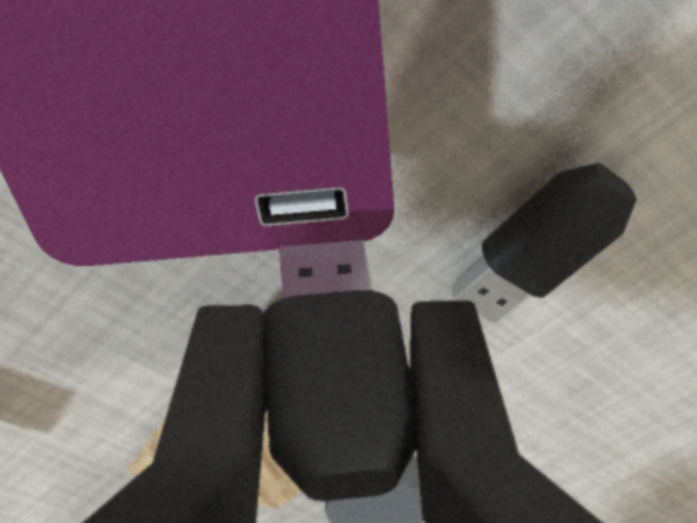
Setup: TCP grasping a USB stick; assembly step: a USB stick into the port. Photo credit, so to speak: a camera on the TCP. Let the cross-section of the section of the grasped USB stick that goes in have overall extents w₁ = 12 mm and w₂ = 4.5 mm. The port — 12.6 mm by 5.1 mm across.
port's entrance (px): (302, 206)
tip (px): (322, 254)
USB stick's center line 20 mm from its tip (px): (335, 361)
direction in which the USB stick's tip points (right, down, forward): [-0.12, -0.81, 0.58]
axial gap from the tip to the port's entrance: 9 mm
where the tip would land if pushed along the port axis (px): (321, 211)

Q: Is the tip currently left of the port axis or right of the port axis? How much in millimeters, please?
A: 3 mm right

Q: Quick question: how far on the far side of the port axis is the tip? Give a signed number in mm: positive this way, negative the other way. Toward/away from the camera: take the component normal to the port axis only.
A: +1

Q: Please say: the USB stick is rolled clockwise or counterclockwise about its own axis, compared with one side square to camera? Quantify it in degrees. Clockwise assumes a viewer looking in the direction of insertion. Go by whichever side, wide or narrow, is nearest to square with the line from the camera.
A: 2.7° clockwise

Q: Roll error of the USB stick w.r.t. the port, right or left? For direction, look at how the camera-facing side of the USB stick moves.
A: right

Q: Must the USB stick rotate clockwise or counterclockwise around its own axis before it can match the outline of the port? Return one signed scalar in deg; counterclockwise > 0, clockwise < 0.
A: +4.5

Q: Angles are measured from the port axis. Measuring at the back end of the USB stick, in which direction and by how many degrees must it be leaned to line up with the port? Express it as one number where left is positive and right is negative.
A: +4.6°
